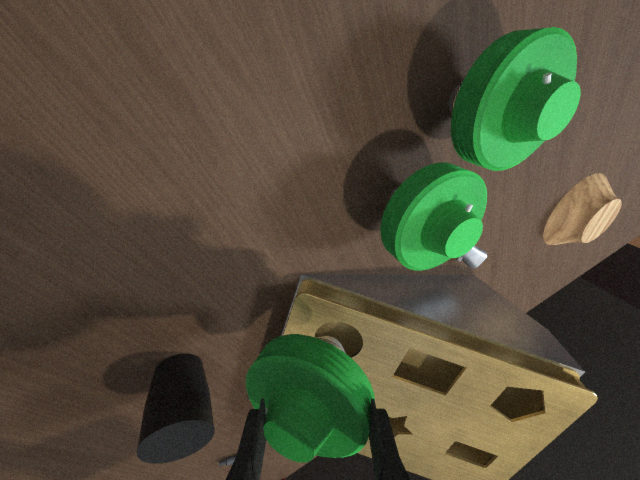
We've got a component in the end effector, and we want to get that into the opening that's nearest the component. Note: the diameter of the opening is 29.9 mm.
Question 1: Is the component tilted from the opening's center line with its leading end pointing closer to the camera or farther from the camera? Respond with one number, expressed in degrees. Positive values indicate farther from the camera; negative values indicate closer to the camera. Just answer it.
-1
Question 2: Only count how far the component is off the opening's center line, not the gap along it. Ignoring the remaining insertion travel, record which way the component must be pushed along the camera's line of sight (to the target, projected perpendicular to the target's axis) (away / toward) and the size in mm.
Away, 10 mm
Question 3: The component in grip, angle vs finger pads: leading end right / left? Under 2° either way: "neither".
right
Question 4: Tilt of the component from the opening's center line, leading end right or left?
right
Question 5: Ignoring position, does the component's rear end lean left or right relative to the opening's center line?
left
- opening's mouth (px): (338, 341)
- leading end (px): (330, 346)
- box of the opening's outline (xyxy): [314, 321, 362, 359]
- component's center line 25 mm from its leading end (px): (313, 384)
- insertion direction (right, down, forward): [0.15, -0.38, 0.91]
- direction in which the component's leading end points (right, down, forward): [0.36, -0.36, 0.86]
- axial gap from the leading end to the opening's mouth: 15 mm
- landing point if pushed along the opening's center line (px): (332, 327)
